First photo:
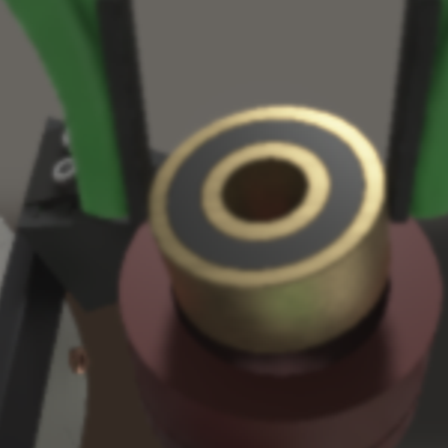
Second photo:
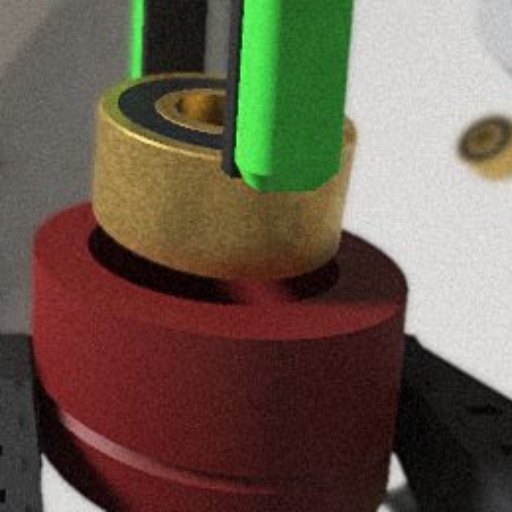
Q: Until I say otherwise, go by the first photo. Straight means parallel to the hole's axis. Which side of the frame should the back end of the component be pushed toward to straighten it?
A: Right
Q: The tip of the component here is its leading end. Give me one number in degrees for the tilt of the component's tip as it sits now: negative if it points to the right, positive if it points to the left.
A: -8.5°
